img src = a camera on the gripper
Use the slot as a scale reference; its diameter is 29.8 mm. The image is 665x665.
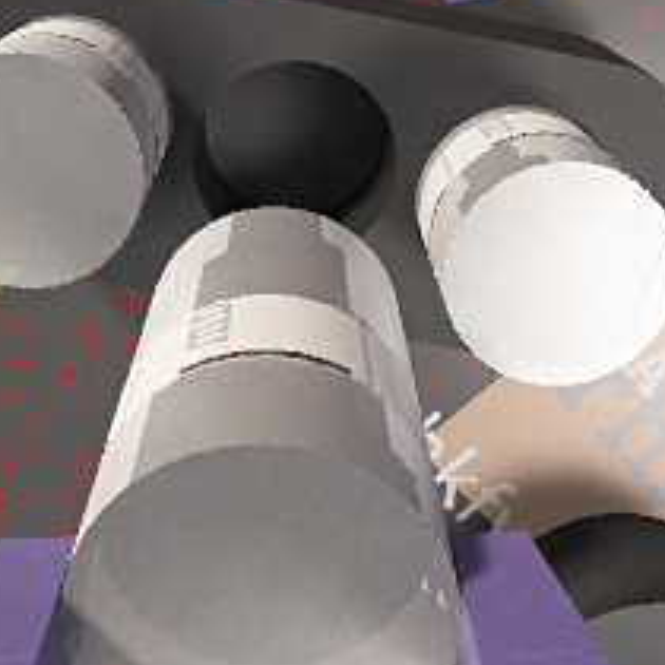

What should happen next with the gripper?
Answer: Shift the held vial 2 mm right and 9 mm toward the top of the picture. Then guide it straight in.
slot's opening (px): (294, 163)
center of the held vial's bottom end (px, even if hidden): (275, 324)
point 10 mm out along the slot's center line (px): (295, 179)
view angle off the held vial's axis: 20.6 degrees
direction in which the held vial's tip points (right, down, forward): [0.01, -0.34, 0.94]
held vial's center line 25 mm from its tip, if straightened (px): (272, 411)
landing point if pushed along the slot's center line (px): (278, 223)
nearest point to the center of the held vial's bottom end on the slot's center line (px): (295, 249)
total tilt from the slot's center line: 0.6 degrees
